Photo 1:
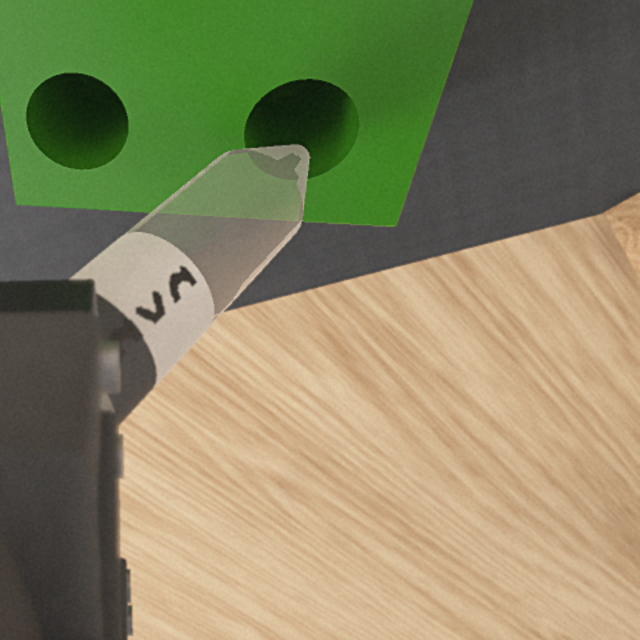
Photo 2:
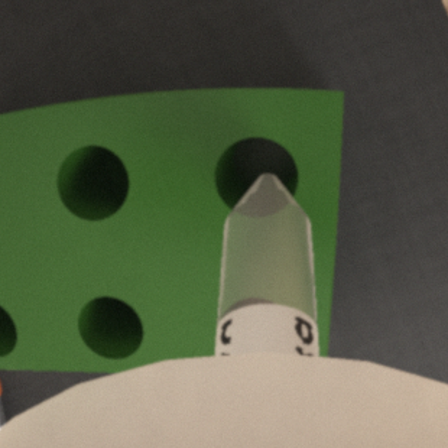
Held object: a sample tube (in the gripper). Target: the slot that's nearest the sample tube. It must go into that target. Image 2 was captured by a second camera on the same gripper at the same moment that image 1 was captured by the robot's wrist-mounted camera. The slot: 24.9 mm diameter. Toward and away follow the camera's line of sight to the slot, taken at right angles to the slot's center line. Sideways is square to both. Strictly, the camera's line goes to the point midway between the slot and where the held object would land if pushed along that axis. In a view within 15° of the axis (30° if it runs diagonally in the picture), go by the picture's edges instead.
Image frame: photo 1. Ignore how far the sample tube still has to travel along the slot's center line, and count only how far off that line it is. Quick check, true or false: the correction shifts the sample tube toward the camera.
True
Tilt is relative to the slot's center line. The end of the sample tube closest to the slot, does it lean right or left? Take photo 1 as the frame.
It leans right.
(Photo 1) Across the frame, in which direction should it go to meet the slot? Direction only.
right
